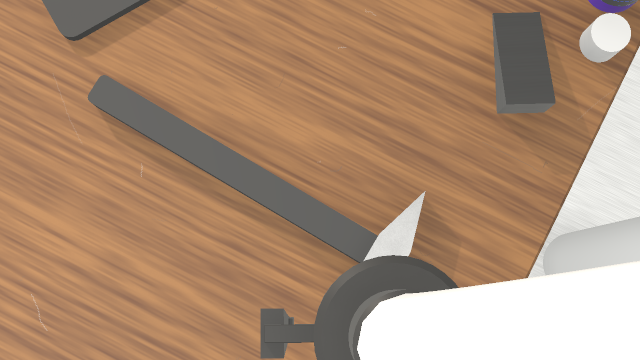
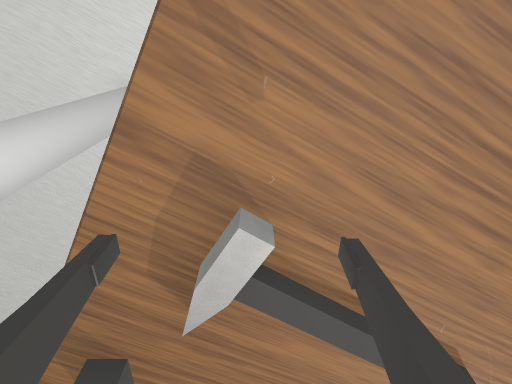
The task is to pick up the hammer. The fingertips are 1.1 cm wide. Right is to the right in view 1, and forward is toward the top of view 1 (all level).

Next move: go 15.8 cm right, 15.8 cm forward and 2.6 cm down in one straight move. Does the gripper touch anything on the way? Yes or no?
Yes
